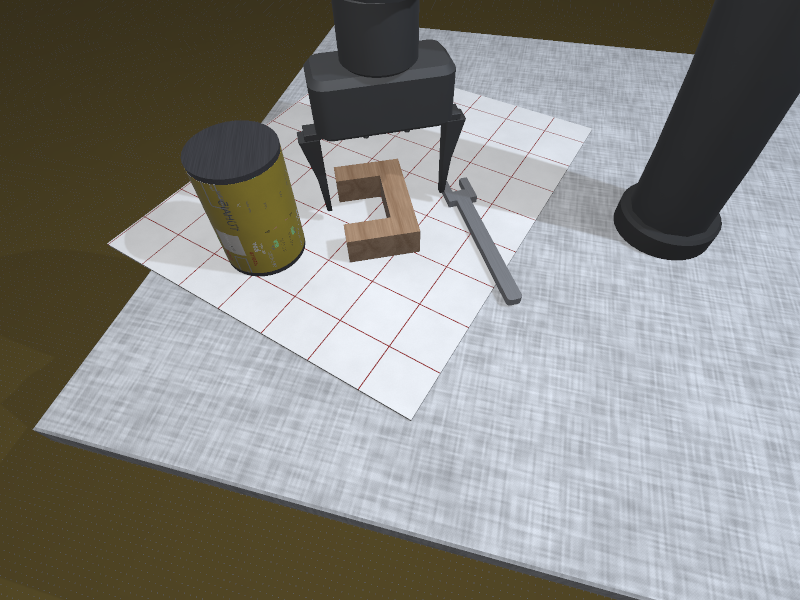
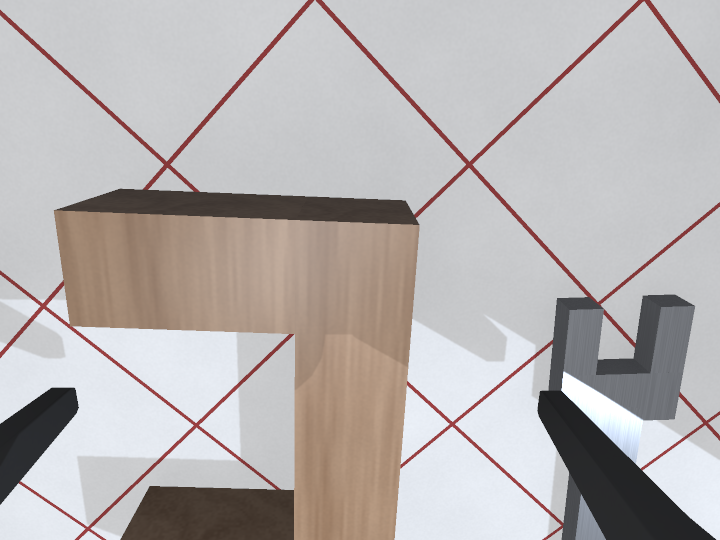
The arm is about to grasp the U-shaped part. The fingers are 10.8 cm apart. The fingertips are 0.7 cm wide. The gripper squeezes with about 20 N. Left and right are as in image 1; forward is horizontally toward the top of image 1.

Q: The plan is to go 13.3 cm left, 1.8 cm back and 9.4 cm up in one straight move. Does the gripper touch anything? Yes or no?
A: Yes
